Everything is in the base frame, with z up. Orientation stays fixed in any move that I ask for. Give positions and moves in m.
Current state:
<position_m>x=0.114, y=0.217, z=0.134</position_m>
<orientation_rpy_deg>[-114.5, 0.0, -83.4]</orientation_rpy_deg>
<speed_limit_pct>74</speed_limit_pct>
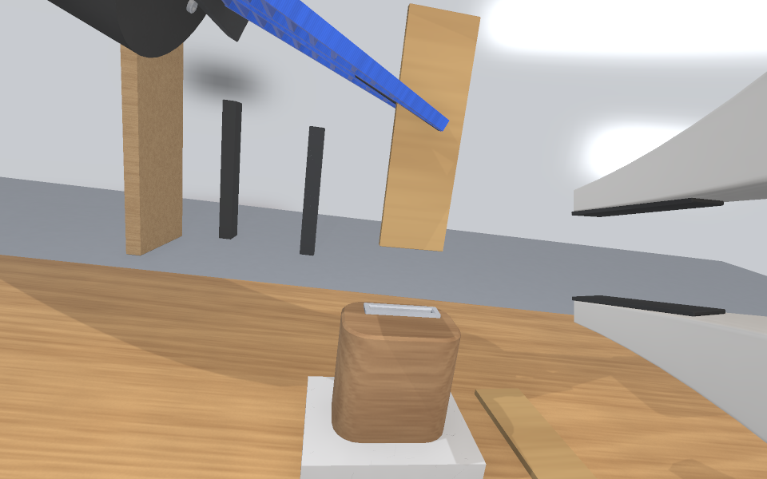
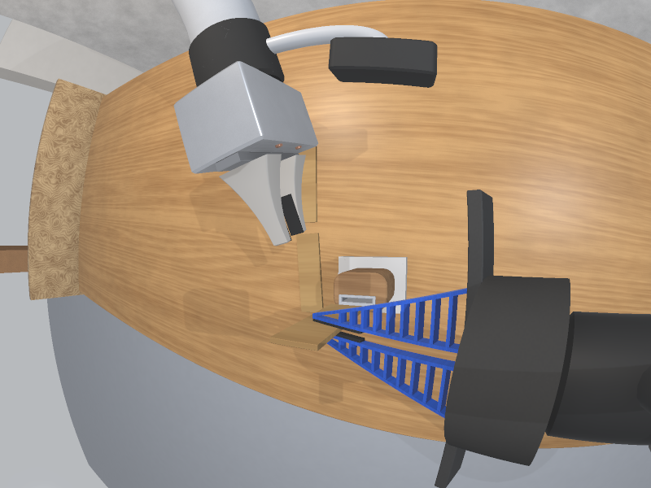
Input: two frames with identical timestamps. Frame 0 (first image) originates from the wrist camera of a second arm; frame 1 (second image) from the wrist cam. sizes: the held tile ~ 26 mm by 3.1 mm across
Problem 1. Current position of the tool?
x=0.114, y=0.217, z=0.134

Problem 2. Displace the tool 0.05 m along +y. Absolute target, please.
x=0.114, y=0.267, z=0.134
